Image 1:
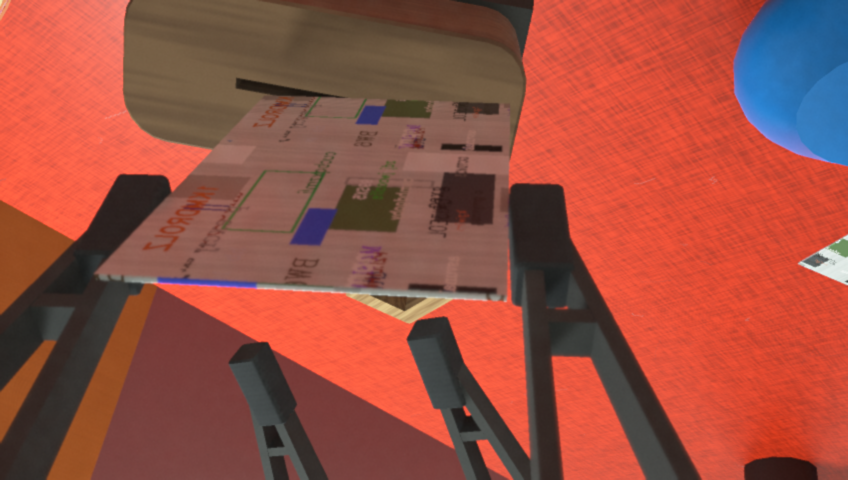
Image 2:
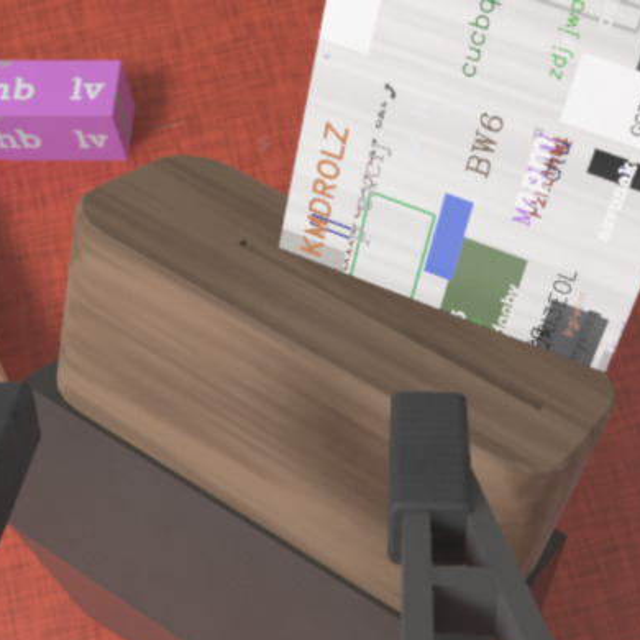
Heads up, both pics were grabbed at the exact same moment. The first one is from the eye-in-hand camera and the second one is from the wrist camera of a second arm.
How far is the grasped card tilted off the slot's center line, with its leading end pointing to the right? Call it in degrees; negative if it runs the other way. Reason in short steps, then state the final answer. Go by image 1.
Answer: Leading end at (386, 101)
50 mm back along its center line: (345, 185)
If it were straight, that would be at (360, 189)
The difference has a component of 15.2 px to the left
At about 6.04 px/mm, that's 15.2 / 6.04 = 2.5 mm
Its back end leans asin(2.5 / 50) = 3° that way, so its leading end points to the right
Answer: 3
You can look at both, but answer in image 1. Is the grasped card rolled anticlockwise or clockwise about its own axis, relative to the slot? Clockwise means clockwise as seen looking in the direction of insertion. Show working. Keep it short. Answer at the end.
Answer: Across its leading end, its midline runs from (271, 97) to (503, 105)
Matched to the slot, that would run from (271, 78) to (501, 123)
So it's rolled about 9° anticlockwise
Answer: anticlockwise
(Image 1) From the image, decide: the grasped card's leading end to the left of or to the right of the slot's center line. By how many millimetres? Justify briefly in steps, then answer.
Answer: Leading end at (386, 101), slot at (358, 105)
Gap along the axis ≈ 4.4 mm
Pushed straight in, it lands at (387, 95)
Its miss has a component of 24.6 px to the right
Scale that way ≈ 4.49 px/mm
Offset = 24.6 / 4.49 = 5.5 mm
Answer: right, 5.5 mm
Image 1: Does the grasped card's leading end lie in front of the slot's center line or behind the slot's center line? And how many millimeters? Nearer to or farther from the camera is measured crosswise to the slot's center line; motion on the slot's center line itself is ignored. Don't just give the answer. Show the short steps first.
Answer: Image 1: leading end at (386, 101), slot at (358, 105)
Image 2: leading end at (438, 307), slot at (386, 320)
Let g be the gap along the axis, d the offset away from image 1's camera, and s the offset to the right in image 1
s ≈ 5.5 mm
In image 1 it looks -3.0 mm out along the axis: 0.32 g + 0.95 d - 0.04 s = -3.0
In image 2 it looks 4.4 mm out along the axis: 0.85 g - 0.46 d - 0.26 s = 4.4
Solving: g = 4.5 mm, d = -4.4 mm
Answer: in front, 4.4 mm
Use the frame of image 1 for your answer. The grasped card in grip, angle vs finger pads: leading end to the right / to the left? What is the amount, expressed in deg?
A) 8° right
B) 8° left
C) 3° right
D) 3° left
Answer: C
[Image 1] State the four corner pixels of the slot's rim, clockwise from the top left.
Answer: (236, 77), (481, 121), (479, 132), (235, 88)
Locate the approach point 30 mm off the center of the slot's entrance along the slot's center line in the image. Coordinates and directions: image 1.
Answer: (340, 151)
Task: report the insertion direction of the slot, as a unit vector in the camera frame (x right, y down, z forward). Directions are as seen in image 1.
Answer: [0.05, -0.44, 0.90]
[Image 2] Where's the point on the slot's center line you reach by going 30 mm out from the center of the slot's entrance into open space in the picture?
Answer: (443, 146)
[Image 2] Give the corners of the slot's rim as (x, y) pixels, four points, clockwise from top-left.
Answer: (237, 243), (246, 238), (546, 403), (539, 411)
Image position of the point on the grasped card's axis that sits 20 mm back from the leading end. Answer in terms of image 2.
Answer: (473, 190)
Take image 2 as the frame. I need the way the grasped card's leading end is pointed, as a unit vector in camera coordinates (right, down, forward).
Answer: [-0.20, 0.76, 0.62]
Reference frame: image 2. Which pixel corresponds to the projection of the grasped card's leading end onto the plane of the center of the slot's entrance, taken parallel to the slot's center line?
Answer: (430, 330)
